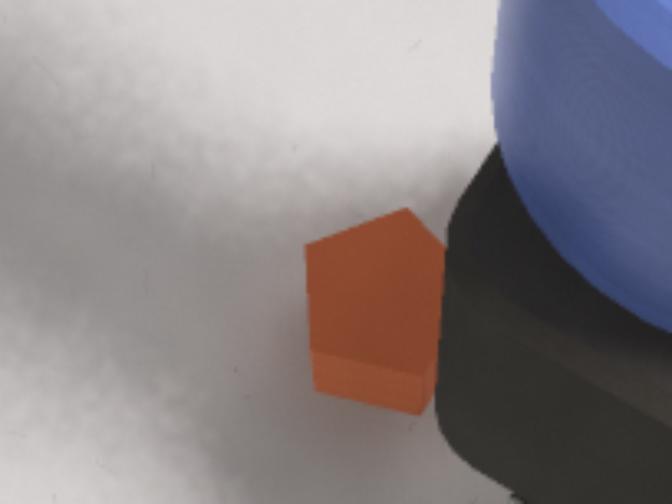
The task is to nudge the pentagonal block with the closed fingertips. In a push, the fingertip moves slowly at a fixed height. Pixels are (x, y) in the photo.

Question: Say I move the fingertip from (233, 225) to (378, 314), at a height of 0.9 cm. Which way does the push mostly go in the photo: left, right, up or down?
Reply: right

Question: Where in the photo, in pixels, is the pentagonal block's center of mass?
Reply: (385, 313)

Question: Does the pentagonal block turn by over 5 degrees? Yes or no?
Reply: No
